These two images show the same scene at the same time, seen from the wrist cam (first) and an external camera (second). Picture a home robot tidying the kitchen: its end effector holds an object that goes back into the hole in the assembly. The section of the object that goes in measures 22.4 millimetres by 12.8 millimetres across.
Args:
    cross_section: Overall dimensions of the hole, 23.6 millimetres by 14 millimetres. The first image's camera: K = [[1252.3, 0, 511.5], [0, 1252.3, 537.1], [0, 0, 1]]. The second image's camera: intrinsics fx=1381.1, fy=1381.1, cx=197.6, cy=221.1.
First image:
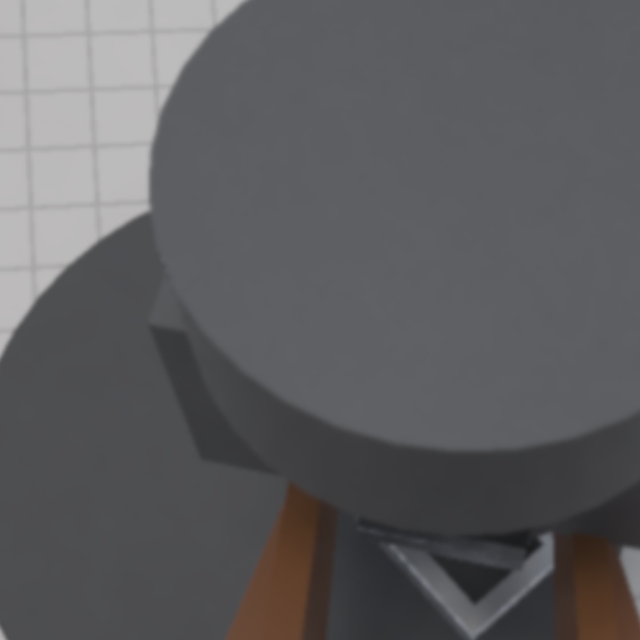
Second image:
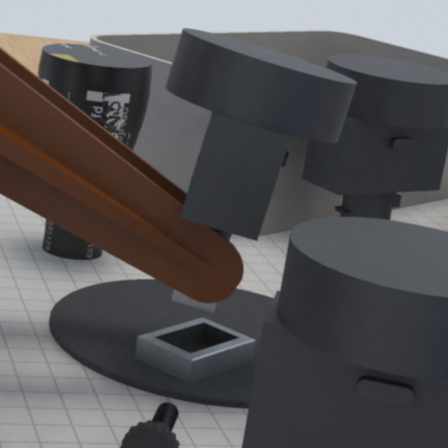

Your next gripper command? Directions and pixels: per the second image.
Tilt the object's back end 8° left and 5° toward the camera, pivoting on its tip. Roll it 36° clockwise, as seen from its back end. Move the object 3.0 mm right and 0.9 mm toward the camera. Then slide it straight in.
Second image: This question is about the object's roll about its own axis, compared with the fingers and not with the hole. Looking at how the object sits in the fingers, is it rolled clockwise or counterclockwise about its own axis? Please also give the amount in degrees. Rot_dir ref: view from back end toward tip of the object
10° clockwise
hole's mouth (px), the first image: (456, 515)
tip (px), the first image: (451, 515)
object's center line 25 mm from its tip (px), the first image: (454, 435)
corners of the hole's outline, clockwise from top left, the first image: (367, 487), (438, 427), (544, 544), (474, 605)
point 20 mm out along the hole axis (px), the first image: (466, 480)
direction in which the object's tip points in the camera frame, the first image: [-0.06, 0.37, 0.93]
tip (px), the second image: (193, 298)
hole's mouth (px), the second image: (197, 337)
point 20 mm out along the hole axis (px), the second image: (207, 273)
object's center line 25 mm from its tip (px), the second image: (218, 219)
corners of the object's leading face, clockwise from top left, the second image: (175, 284), (214, 296), (212, 314), (171, 302)
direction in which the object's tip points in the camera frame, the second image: [-0.29, 0.94, 0.20]
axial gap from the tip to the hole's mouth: 11.3 mm
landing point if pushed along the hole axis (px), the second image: (187, 334)
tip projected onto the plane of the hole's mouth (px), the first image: (445, 533)
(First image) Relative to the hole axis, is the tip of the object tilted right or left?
right
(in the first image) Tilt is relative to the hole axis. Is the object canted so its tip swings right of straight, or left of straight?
Right
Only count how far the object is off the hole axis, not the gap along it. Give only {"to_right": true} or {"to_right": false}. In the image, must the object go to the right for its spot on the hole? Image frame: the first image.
{"to_right": true}
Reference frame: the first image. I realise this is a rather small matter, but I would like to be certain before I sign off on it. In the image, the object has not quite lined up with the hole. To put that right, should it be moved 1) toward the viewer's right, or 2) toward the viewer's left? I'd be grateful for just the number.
1
